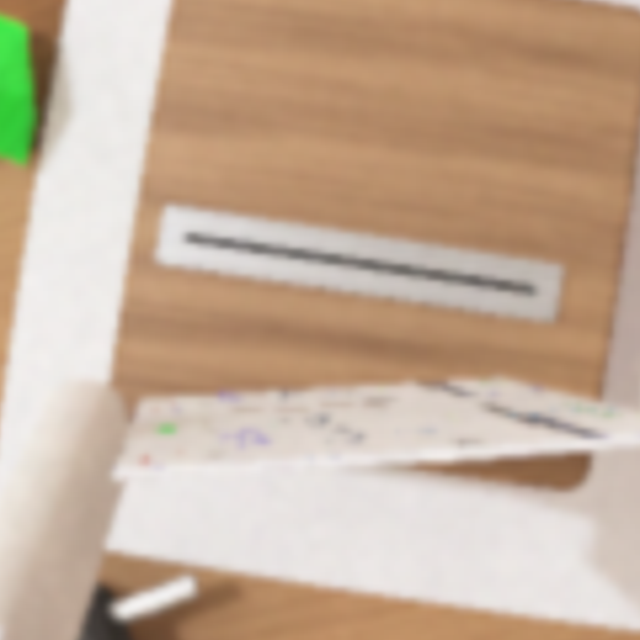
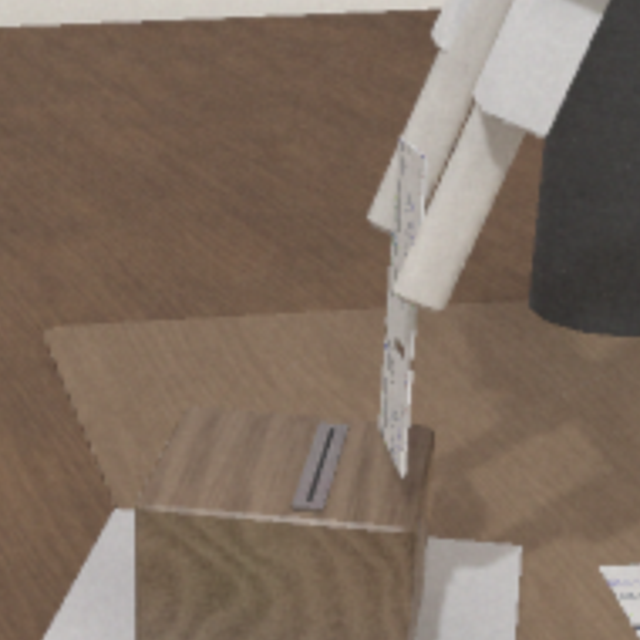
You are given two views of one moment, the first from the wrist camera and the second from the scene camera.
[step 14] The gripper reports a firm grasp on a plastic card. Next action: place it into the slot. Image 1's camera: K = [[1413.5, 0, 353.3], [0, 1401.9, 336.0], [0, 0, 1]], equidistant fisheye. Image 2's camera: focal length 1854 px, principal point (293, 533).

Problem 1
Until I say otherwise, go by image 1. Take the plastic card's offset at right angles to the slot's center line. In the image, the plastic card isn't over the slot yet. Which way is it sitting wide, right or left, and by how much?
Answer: Left, 5.2 mm

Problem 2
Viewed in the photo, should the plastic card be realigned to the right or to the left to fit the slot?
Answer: Right

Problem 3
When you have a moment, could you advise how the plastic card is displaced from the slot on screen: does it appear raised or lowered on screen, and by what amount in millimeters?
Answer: Lowered, 19.6 mm

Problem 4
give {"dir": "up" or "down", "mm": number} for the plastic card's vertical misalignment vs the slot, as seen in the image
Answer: {"dir": "down", "mm": 19.6}

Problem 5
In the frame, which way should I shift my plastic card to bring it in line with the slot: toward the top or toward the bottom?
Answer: top

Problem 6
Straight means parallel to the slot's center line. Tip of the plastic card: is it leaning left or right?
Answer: Left.

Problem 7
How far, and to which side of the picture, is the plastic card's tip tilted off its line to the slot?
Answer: 8° to the left

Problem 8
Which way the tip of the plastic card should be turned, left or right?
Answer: It should be turned to the right.

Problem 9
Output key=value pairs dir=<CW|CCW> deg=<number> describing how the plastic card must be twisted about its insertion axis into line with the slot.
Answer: dir=CW deg=12
